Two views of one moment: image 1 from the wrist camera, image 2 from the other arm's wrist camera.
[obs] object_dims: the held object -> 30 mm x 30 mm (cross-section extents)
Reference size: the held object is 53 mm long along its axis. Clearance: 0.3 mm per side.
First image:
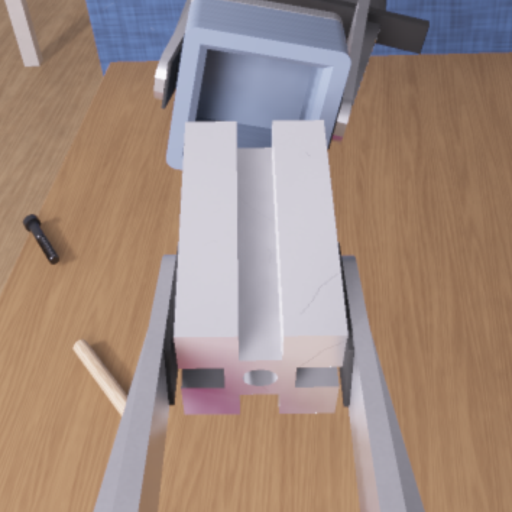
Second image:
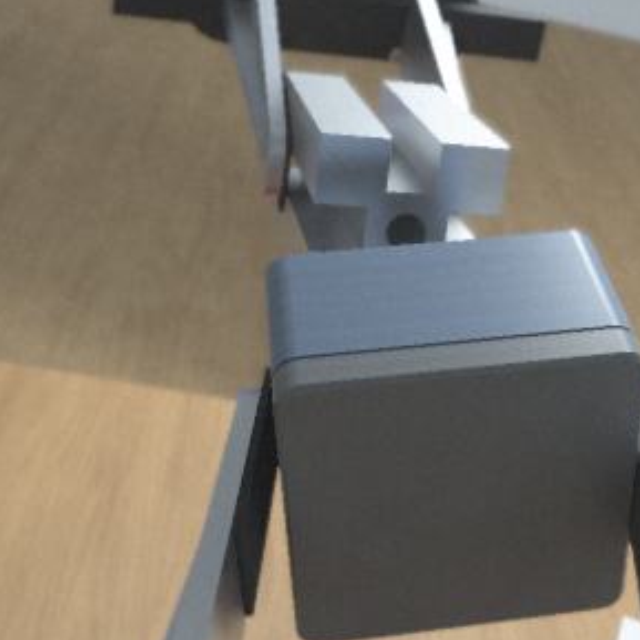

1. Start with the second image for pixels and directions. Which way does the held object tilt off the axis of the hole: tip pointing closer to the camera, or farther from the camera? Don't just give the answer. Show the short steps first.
Tip at (406,233)
50 mm back along its center line: (356,157)
If it were straight, that would be at (371,96)
The difference has a component of 52.1 px farther from the camera
At about 4.61 px/mm, that's 52.1 / 4.61 = 11.3 mm
Its rear end leans asin(11.3 / 50) = 13° that way, so its tip points closer to the camera
=> closer

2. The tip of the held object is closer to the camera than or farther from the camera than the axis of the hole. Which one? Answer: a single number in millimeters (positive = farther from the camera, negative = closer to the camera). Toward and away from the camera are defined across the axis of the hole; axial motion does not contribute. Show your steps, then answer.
The second image: tip at (406,233), hole at (432,373)
The first image: tip at (254,167), hole at (254,113)
Let g be the gap along the axis, d the offset away from the second image's camera, and s the offset to the right in the second image
s ≈ 1.2 mm
In the second image it looks 22.4 mm out along the axis: 0.64 g - 0.77 d = 22.4
In the first image it looks 12.5 mm out along the axis: 0.49 g + 0.82 d - 0.31 s = 12.5
Solving: g = 31.3 mm, d = -3.0 mm
=> -3.0

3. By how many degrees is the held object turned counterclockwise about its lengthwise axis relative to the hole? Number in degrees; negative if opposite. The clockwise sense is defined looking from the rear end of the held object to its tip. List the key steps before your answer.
Across its tip, its midline runs from (311,227) to (496,239)
Matched to the hole, that would run from (311,244) to (497,222)
So it's rolled about 11° counterclockwise
=> 11
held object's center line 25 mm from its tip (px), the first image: (256,255)
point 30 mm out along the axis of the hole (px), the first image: (254,175)
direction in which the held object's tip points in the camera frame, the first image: [0.00, -0.74, 0.67]
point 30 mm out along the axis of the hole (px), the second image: (403,255)
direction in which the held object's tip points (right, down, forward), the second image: [0.22, 0.32, -0.92]
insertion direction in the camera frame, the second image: [0.16, 0.55, -0.82]
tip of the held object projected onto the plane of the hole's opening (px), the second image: (436,354)
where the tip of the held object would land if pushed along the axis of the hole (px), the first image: (254,102)

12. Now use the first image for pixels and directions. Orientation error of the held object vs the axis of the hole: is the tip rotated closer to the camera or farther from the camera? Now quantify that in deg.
15° closer

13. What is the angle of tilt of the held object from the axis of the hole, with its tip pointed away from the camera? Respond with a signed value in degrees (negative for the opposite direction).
-15
